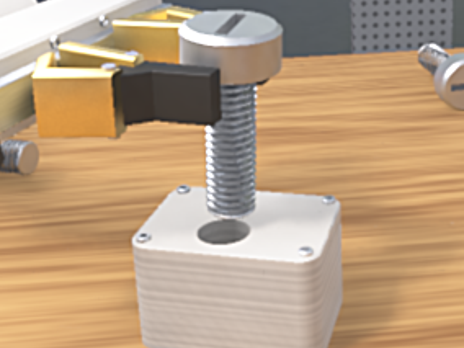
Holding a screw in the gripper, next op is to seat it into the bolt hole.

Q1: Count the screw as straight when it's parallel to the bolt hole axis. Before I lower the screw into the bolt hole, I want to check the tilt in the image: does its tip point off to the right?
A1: No
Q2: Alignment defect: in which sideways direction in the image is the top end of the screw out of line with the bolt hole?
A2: Right
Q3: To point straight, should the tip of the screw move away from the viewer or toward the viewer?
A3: toward
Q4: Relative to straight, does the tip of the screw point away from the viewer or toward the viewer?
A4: away
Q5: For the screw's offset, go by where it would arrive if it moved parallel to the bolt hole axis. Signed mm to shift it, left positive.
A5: 3.5 mm
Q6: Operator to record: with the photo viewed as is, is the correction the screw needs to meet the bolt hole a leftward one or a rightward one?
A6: Leftward
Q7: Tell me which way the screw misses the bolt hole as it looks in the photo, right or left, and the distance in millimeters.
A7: Right, 3.5 millimeters
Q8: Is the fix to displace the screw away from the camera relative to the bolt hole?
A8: No
